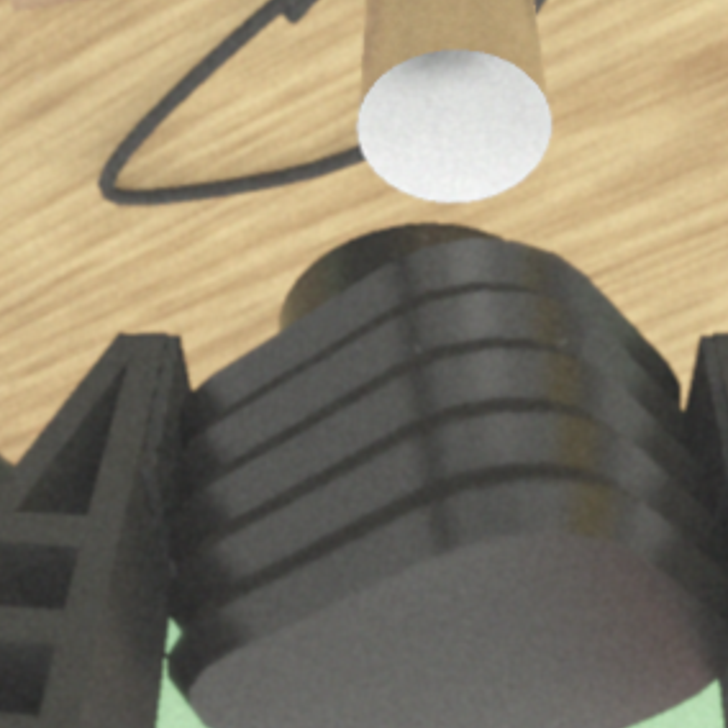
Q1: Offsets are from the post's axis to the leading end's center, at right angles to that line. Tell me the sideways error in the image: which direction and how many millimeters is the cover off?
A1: Left, 4.3 mm

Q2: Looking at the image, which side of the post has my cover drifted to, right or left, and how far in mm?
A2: Left, 4.3 mm

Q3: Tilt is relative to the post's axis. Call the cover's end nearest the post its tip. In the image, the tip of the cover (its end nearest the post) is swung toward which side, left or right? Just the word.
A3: left

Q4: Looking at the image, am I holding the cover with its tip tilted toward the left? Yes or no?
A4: Yes

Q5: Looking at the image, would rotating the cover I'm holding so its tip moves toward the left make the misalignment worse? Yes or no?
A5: Yes
